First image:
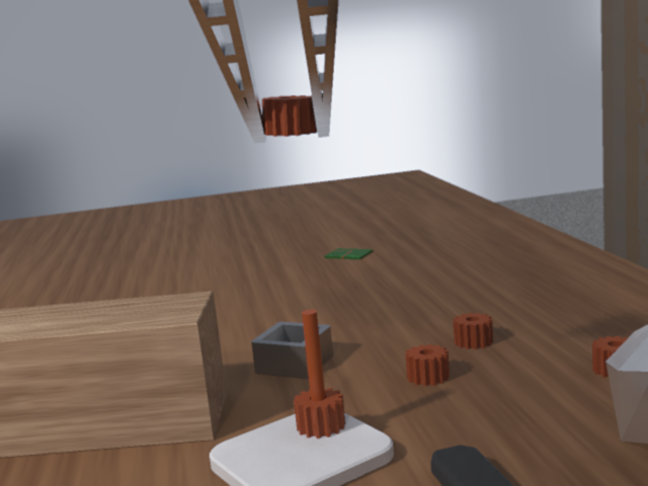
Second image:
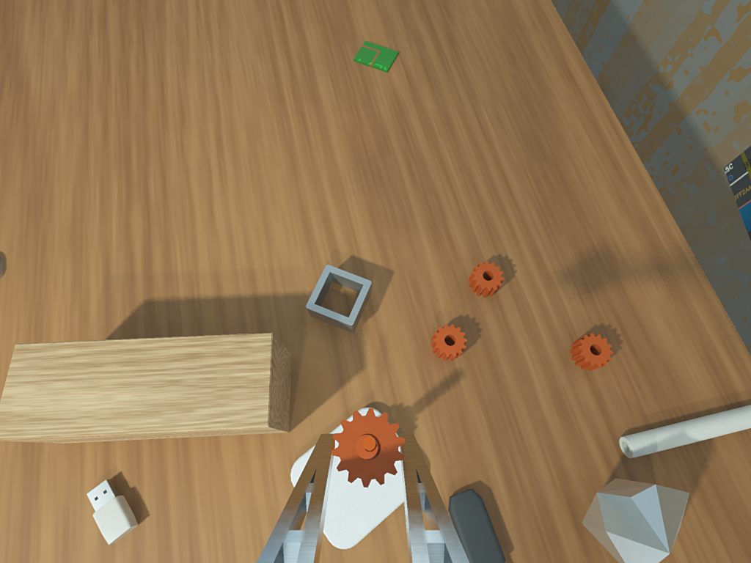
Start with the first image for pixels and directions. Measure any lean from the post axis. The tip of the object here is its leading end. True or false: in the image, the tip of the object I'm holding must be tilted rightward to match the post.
True
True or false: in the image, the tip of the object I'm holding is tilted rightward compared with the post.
False
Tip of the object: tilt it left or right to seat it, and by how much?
Right by 3°
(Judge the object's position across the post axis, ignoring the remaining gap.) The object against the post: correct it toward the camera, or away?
away
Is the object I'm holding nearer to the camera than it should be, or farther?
It's nearer than it should be.
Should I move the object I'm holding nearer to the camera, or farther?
I should move it farther.
